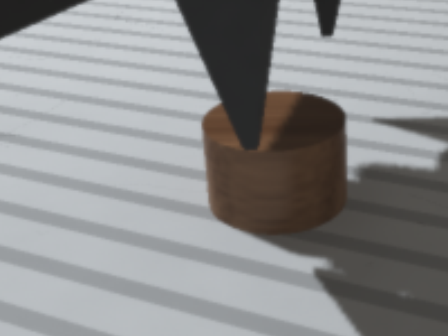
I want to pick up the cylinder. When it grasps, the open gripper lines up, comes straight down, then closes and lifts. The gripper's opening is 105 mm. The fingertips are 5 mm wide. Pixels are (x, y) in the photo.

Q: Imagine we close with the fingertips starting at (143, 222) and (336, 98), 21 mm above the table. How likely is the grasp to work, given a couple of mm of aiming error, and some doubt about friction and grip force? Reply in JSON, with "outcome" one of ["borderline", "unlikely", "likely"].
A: {"outcome": "likely"}
